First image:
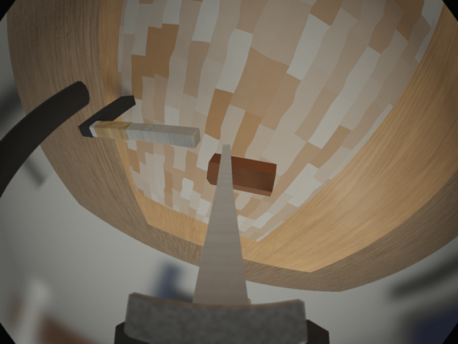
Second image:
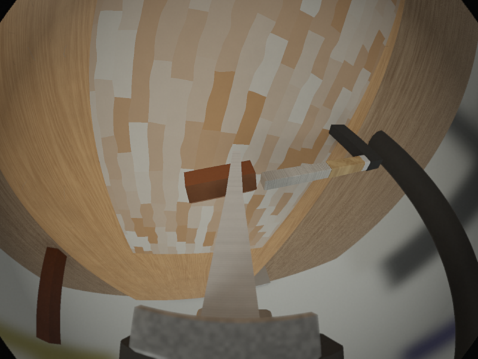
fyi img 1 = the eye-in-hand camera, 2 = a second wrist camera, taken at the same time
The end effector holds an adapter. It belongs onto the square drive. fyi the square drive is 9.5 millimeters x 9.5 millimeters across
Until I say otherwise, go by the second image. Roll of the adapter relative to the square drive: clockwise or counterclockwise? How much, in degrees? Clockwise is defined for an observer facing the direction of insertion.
23 deg counterclockwise
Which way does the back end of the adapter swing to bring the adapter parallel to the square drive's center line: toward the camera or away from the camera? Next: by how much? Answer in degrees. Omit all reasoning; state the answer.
0 deg
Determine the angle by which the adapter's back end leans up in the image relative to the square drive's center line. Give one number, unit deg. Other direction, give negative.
-1
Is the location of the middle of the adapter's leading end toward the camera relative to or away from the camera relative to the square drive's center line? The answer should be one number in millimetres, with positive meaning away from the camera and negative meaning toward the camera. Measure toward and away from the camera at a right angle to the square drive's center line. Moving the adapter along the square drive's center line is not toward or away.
-16.7
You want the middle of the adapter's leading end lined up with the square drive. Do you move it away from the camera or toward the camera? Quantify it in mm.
16.7 mm away
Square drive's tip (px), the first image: [197, 138]
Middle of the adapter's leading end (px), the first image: [212, 168]
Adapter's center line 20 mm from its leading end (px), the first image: [244, 175]
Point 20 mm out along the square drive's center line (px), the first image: [229, 142]
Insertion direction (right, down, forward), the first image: [-0.97, -0.18, 0.17]
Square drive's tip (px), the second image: [262, 181]
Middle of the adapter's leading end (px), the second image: [251, 176]
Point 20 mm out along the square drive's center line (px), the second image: [234, 186]
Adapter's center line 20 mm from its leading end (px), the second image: [218, 182]
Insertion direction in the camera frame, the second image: [0.97, -0.16, 0.17]
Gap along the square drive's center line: 11.1 mm
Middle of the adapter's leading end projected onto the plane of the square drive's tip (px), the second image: [269, 173]
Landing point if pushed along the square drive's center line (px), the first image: [195, 165]
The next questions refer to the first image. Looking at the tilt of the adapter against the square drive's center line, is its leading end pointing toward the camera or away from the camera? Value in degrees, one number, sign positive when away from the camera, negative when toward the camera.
2
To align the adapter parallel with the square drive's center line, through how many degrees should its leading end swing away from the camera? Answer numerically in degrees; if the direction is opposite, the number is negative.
-2
